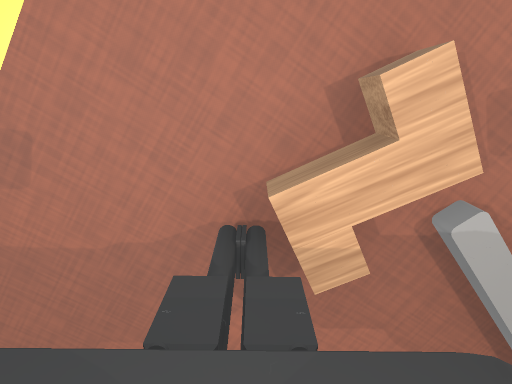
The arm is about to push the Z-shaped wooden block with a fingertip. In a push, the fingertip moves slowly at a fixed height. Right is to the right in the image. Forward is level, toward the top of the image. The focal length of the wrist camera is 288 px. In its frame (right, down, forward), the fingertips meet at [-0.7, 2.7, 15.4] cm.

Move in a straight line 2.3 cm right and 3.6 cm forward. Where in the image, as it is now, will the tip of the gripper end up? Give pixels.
[287, 178]

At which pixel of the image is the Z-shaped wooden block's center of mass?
[364, 177]

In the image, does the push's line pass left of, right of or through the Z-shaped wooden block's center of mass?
Left of it

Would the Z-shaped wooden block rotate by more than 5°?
Yes.

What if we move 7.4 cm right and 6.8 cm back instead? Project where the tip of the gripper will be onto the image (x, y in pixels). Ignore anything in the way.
[365, 342]
